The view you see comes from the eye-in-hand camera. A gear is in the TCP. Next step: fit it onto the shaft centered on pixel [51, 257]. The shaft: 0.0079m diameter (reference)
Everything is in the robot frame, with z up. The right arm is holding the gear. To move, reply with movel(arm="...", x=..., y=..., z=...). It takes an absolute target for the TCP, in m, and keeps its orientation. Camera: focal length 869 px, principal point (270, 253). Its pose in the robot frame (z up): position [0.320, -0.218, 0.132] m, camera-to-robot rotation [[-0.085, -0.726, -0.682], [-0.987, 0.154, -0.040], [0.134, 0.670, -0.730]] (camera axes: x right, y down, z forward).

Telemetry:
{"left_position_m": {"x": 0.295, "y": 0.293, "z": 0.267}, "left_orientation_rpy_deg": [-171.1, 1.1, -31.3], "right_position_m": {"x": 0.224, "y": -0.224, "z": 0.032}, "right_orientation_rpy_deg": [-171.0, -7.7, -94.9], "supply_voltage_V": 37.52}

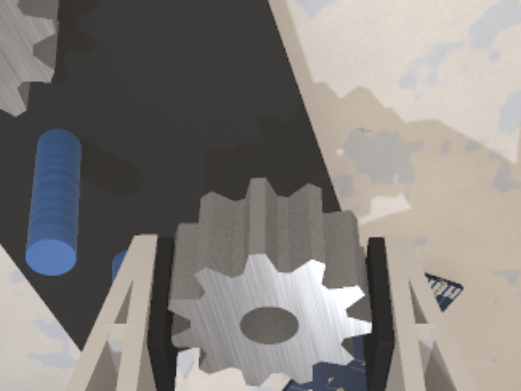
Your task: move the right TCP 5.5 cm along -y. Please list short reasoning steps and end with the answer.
Now at {"x": 0.224, "y": -0.224, "z": 0.032}
Move by {"x": 0.000, "y": -0.055, "z": 0.000}
x: 0.224 + 0.000 = 0.224
y: -0.224 - 0.055 = -0.279
z: 0.032 + 0.000 = 0.032
=> movel(arm="right", x=0.224, y=-0.279, z=0.032)

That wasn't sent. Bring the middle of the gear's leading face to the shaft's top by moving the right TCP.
movel(arm="right", x=0.226, y=-0.189, z=0.028)
